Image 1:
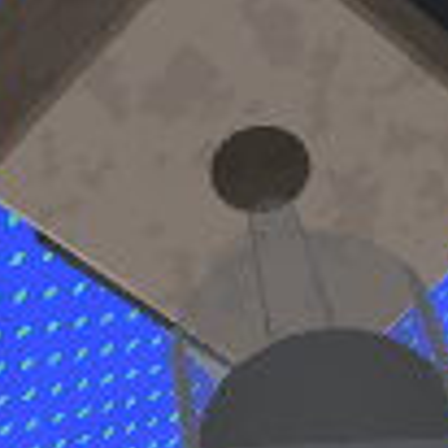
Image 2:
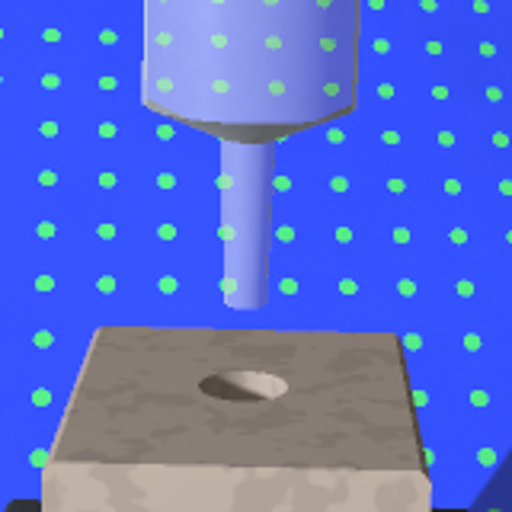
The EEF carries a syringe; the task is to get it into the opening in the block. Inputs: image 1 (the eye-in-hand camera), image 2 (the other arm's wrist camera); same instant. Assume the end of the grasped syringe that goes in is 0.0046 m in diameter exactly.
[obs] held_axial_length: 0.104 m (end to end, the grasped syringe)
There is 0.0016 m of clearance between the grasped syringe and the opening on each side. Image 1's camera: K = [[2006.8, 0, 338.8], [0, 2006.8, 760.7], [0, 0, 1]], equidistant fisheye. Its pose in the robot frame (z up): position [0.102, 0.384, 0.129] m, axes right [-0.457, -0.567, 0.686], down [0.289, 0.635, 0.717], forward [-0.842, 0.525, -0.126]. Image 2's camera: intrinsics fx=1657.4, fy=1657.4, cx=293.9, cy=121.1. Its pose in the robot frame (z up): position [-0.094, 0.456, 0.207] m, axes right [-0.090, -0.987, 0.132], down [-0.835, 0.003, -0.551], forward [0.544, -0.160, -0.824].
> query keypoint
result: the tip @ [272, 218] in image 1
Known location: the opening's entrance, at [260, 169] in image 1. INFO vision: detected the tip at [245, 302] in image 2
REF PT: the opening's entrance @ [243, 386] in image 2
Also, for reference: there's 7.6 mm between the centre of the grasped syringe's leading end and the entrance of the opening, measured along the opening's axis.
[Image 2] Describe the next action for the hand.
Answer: It's lined up and straight, so guide it straight in.
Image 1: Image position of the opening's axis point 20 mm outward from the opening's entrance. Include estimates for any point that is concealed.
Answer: [294, 306]
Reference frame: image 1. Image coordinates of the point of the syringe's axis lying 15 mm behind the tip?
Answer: [300, 327]
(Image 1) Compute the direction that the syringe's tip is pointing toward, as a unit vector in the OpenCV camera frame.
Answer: [-0.15, -0.71, 0.69]
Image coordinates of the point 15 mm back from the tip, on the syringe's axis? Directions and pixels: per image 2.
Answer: [249, 133]
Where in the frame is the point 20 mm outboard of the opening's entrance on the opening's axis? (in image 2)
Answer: [248, 163]
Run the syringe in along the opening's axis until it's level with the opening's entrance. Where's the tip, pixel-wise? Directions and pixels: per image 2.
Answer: [243, 386]
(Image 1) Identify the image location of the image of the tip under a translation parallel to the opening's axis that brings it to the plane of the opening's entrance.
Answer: [260, 169]
